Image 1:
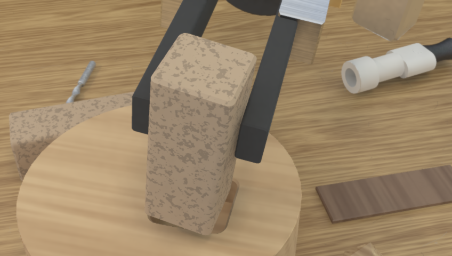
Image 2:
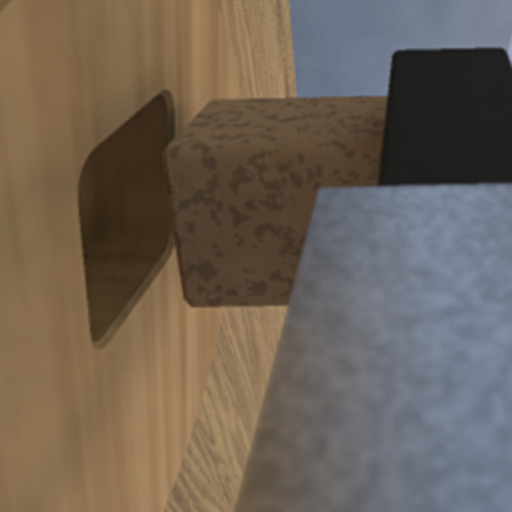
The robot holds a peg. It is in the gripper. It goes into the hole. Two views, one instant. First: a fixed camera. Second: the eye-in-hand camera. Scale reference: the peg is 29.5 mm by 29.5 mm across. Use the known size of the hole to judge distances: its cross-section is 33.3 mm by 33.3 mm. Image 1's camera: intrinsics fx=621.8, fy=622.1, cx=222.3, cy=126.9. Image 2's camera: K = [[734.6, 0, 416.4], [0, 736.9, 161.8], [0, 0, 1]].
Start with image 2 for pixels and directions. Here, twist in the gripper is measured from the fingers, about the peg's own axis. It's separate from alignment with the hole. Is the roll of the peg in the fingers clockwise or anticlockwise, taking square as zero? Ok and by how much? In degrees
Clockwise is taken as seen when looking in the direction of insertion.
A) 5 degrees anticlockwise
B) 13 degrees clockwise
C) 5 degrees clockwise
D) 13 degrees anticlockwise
C

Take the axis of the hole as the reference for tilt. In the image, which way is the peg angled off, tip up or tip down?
Tip down

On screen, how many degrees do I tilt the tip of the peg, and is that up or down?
10°, up

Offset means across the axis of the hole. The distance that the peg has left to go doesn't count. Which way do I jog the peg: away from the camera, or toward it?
toward

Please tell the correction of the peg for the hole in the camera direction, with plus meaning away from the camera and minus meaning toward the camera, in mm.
-7.1 mm

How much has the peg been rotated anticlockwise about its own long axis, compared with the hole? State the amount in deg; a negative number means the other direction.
-5

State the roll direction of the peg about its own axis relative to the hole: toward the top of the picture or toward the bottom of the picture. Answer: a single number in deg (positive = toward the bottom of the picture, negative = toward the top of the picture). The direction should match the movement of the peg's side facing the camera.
-5

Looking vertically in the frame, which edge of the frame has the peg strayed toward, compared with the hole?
The top edge

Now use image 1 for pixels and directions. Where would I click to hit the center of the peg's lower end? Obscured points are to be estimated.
(188, 200)

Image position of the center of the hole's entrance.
(194, 199)

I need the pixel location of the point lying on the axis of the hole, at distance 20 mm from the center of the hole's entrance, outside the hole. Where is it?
(193, 166)

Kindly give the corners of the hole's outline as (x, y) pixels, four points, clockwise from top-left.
(169, 168), (239, 179), (222, 233), (146, 220)

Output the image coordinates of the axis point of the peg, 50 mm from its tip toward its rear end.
(199, 117)

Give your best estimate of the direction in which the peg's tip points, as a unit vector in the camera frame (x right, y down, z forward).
[-0.12, 0.69, 0.71]

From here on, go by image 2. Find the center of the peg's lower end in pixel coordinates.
(196, 197)

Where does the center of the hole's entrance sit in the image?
(136, 213)

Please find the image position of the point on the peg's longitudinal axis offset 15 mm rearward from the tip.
(280, 196)

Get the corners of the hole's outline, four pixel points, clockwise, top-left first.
(78, 168), (171, 87), (176, 244), (95, 355)

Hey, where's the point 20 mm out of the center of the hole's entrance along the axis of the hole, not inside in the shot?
(252, 230)

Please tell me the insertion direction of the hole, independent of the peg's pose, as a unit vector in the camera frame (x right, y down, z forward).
[-0.99, -0.15, 0.03]

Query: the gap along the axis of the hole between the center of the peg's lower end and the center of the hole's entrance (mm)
7.5 mm

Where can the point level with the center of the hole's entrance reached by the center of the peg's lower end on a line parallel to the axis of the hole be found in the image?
(156, 191)

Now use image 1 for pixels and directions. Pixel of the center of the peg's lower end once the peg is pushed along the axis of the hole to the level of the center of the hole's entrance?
(189, 212)

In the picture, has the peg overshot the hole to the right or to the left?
It has overshot to the left.

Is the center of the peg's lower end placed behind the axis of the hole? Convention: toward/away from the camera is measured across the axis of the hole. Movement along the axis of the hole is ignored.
No

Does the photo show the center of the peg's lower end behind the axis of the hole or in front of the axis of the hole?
In front
